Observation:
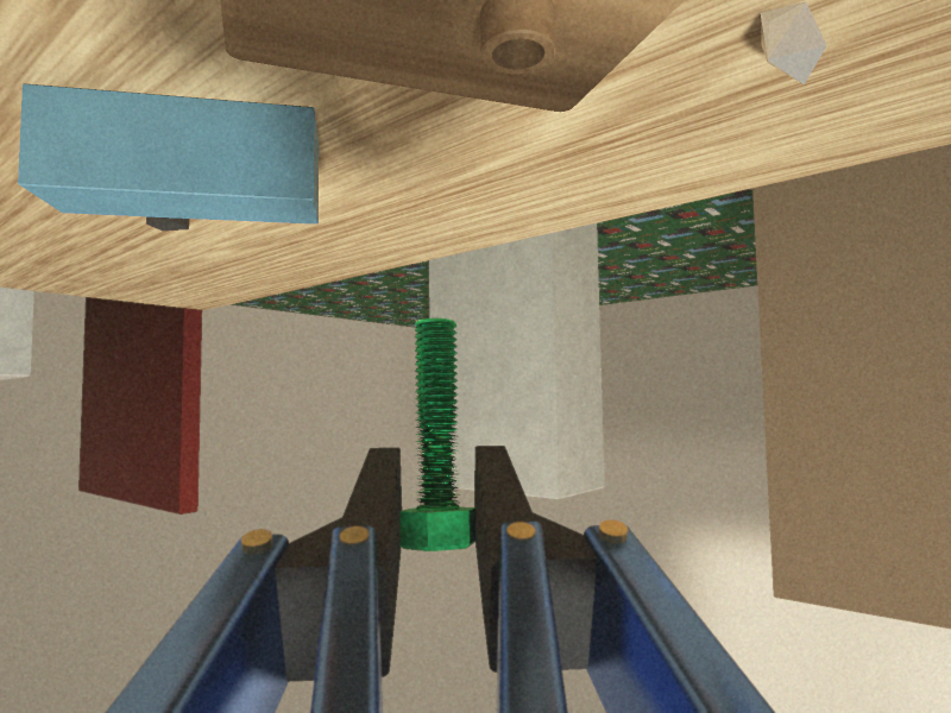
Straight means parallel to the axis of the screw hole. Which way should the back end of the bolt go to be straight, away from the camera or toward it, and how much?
Away from the camera, 6 degrees.
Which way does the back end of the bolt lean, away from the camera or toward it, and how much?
Toward the camera, 6 degrees.
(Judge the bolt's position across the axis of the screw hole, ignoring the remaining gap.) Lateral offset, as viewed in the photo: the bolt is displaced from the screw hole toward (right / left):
Left
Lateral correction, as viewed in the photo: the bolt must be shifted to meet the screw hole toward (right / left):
Right
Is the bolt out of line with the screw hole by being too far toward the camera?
No
